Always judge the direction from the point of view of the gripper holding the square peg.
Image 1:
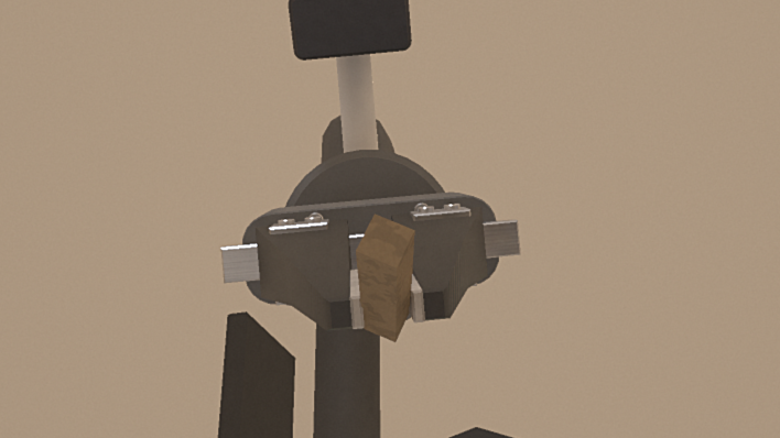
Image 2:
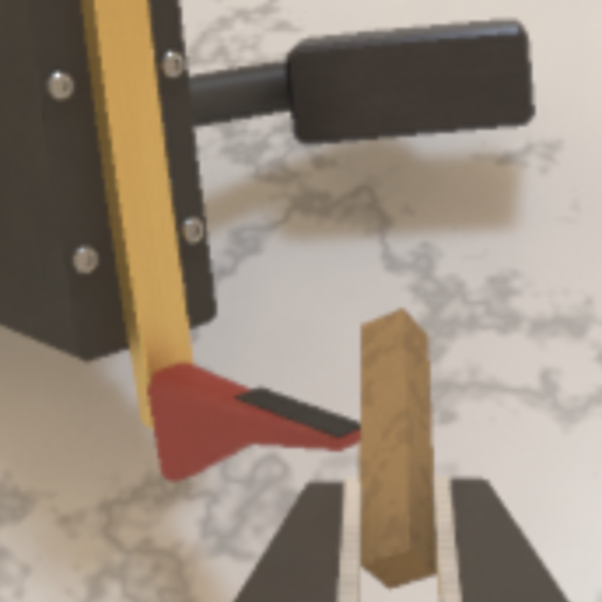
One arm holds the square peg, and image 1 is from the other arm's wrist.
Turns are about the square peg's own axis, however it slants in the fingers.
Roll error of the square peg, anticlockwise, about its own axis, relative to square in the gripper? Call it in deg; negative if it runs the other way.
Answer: 30.1

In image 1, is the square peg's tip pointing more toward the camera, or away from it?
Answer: Toward
